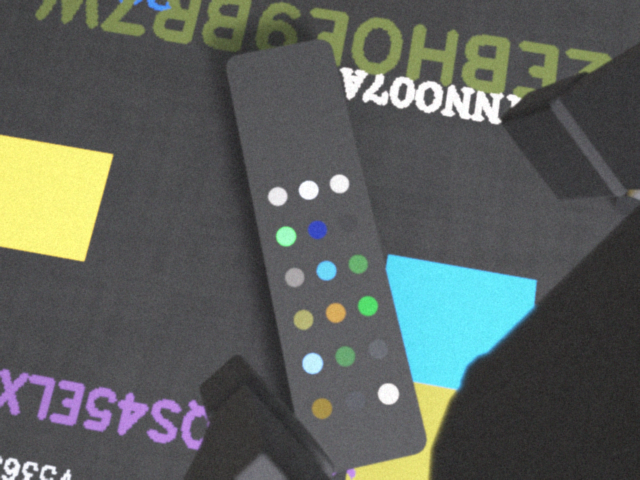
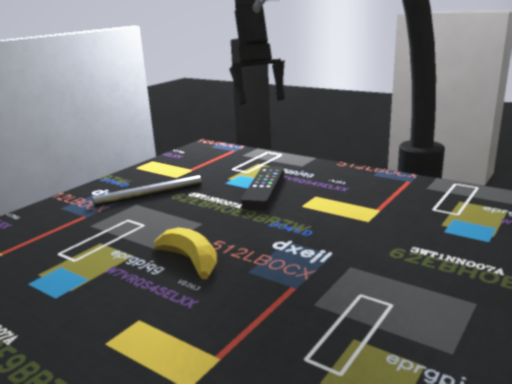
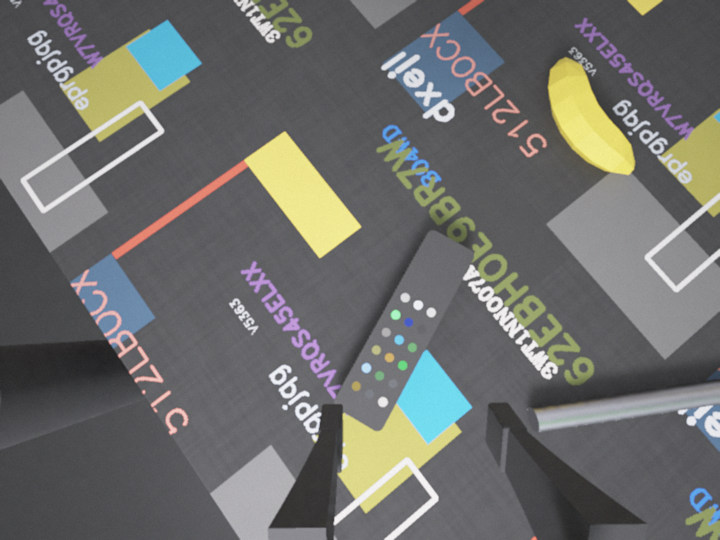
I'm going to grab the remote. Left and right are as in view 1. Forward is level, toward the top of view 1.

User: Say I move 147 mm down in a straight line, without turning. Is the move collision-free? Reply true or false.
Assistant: false
